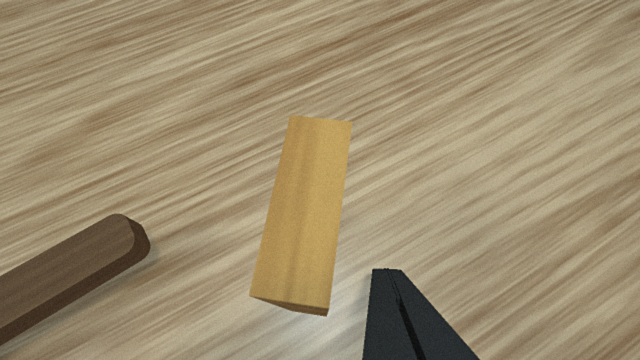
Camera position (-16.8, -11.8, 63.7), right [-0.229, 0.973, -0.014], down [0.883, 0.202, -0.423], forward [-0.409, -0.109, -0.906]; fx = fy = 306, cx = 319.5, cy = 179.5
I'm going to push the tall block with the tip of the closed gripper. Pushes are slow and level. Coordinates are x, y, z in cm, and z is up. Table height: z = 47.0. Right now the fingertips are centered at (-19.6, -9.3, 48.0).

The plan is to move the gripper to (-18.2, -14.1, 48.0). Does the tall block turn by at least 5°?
Yes

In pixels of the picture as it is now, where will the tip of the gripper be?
(285, 278)

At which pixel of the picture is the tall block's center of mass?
(313, 243)

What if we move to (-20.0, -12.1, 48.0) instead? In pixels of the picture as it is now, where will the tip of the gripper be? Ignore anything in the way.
(332, 253)
